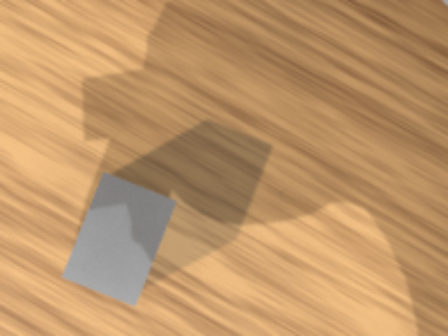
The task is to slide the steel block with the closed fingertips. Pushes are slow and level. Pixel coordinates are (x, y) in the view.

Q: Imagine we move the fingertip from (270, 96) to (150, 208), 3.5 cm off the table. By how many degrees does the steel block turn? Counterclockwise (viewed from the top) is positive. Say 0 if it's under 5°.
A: 0
